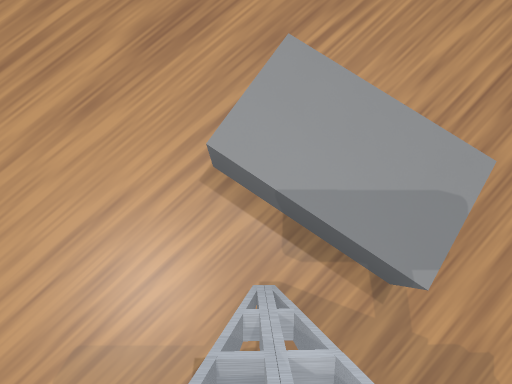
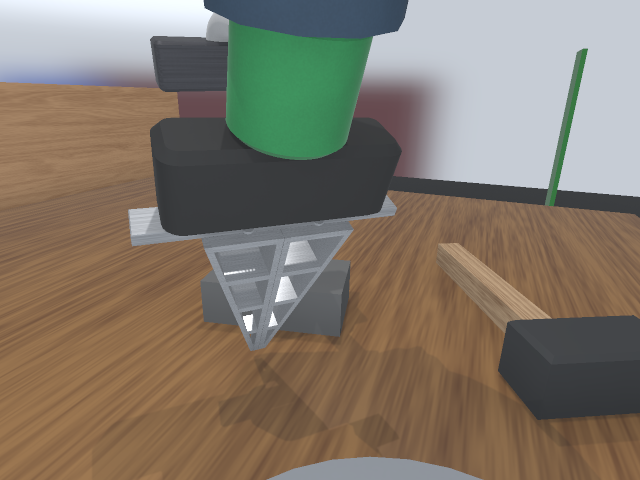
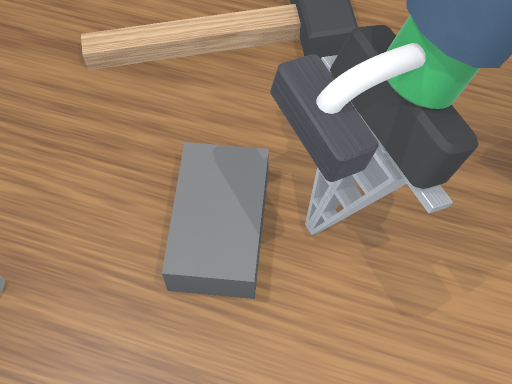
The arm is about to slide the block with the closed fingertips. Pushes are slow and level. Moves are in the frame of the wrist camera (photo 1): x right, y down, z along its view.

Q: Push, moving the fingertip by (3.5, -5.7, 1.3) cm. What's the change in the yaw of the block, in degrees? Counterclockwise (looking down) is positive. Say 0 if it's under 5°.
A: 0

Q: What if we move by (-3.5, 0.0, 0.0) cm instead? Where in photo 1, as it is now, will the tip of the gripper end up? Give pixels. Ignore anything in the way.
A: (186, 291)
